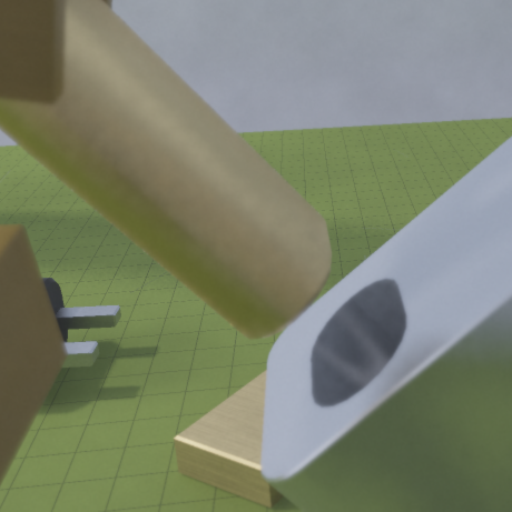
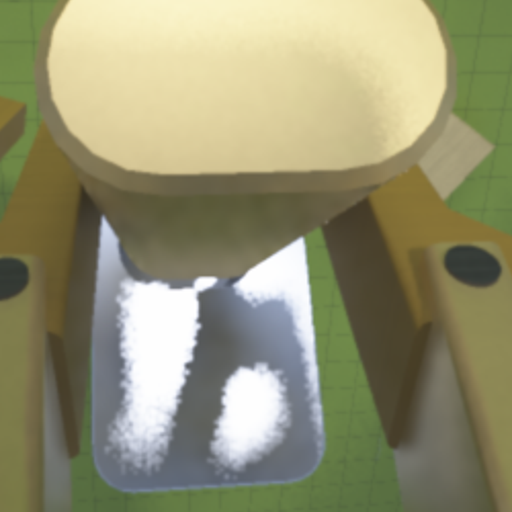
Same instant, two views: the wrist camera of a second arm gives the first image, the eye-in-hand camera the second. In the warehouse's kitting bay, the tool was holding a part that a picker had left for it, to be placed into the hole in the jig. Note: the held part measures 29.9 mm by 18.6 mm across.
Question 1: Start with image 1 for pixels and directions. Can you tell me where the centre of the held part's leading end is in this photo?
(290, 277)

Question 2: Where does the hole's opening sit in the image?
(356, 338)

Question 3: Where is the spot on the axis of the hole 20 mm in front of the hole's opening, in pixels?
(273, 258)

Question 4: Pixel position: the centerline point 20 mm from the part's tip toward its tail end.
(199, 194)

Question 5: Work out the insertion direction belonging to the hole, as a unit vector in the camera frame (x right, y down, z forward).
[0.64, 0.69, 0.34]

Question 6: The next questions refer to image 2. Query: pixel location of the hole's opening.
(188, 242)

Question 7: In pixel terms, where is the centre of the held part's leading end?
(196, 232)

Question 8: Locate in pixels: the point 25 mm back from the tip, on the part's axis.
(202, 213)

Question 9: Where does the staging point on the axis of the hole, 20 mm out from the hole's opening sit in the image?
(199, 231)

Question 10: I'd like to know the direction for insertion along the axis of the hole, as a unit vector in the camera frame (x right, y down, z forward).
[-0.07, 0.31, 0.95]

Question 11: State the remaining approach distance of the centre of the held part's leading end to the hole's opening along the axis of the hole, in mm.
15.6 mm

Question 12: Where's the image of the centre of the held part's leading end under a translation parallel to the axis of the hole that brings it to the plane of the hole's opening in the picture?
(189, 241)

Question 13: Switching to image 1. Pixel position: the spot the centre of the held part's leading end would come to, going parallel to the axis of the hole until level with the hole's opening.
(354, 339)

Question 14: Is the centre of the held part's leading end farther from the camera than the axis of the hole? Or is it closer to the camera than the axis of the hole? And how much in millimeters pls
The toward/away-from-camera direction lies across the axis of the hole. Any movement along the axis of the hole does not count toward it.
0.1 mm farther

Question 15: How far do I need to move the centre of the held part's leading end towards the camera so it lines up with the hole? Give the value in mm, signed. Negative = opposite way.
+0.1

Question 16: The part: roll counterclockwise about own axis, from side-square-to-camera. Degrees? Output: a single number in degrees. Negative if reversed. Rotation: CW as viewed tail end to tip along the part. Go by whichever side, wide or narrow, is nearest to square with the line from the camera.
-18

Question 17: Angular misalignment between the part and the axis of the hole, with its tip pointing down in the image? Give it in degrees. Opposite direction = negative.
-1

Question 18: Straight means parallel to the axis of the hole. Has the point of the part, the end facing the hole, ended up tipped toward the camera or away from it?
Away from it

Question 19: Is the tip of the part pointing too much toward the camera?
No
